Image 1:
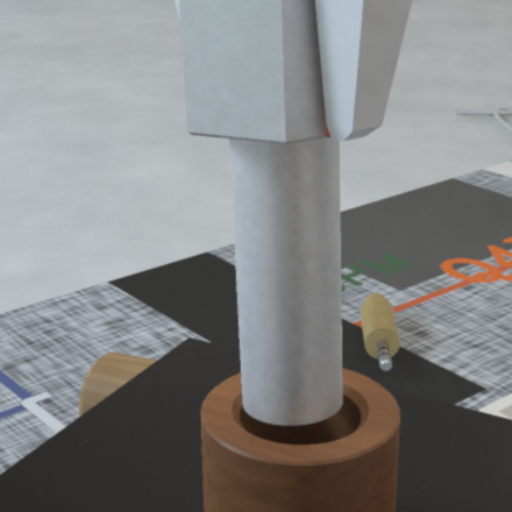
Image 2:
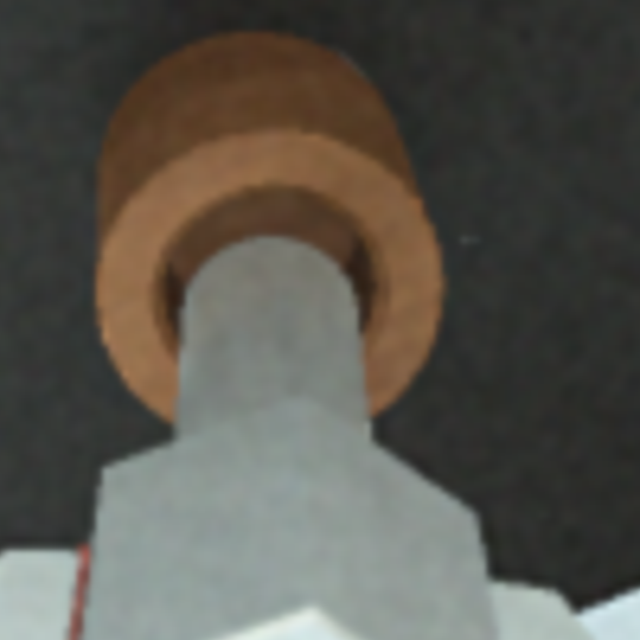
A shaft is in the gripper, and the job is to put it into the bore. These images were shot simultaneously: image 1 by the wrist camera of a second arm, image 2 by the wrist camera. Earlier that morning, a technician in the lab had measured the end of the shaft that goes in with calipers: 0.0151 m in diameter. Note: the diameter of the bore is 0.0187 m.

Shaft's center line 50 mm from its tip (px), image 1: (282, 68)
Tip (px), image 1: (292, 401)
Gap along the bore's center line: 1.6 mm
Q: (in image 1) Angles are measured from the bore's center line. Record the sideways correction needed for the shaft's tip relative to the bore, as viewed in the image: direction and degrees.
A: Left, 2.0°
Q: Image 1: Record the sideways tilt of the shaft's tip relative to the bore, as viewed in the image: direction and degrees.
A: Right, 2.0°
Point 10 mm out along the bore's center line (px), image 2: (278, 345)
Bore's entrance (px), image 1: (300, 408)
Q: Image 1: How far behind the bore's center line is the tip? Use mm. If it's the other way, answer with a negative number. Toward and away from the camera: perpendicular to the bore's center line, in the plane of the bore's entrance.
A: -0.8
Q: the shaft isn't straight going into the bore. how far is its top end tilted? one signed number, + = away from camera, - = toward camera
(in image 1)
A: +2.7°
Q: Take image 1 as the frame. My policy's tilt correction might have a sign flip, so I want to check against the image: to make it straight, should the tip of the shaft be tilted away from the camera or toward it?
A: The tip should be tilted away from the camera.
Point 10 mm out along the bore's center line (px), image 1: (300, 349)
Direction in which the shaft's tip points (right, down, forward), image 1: [0.04, 0.92, 0.38]
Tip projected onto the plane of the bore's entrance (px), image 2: (269, 310)
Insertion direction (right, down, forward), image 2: [0.00, -0.29, 0.96]
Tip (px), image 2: (270, 318)
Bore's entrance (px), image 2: (270, 295)
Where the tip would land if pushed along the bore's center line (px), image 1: (292, 410)
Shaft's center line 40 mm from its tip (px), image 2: (275, 559)
